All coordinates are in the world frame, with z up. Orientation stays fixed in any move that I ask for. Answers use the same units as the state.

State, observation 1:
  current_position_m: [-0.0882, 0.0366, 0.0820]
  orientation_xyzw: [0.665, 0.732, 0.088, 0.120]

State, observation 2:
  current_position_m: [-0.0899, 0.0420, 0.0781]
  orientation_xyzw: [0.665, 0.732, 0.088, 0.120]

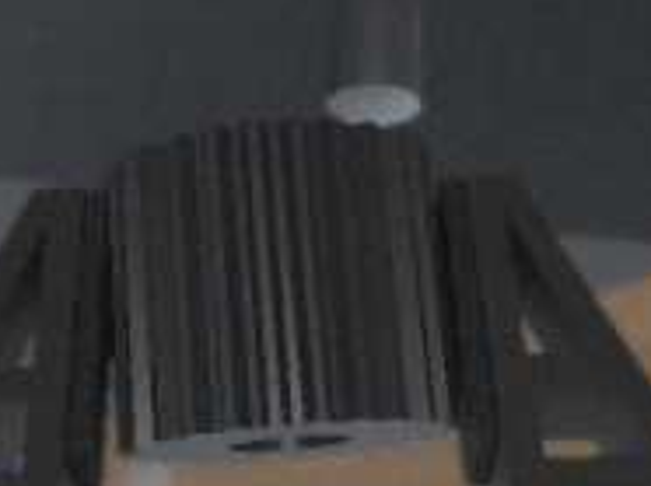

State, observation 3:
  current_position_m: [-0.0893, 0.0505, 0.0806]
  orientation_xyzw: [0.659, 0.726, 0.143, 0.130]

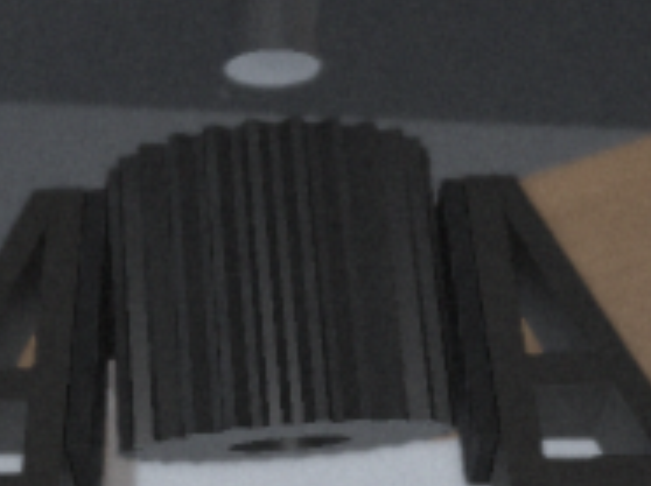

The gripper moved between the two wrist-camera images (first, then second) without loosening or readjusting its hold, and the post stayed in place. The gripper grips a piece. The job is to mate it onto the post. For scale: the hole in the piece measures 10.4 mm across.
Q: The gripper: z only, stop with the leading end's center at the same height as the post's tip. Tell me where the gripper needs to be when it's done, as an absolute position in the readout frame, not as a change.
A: [-0.0893, 0.0505, 0.0712]
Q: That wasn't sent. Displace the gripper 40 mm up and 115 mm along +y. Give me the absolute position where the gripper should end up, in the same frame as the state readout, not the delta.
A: [-0.0893, 0.1655, 0.1206]
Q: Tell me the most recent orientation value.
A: [0.659, 0.726, 0.143, 0.130]
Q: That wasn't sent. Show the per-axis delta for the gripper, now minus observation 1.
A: [-0.0011, 0.0139, -0.0014]
